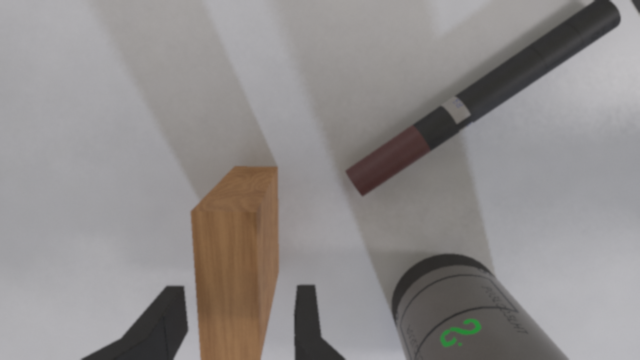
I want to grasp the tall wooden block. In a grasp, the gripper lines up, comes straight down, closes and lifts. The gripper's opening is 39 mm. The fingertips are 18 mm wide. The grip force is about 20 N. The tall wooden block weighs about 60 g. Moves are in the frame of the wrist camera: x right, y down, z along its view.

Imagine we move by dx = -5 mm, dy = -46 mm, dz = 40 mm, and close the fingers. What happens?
It's held firmly, and lifts cleanly.
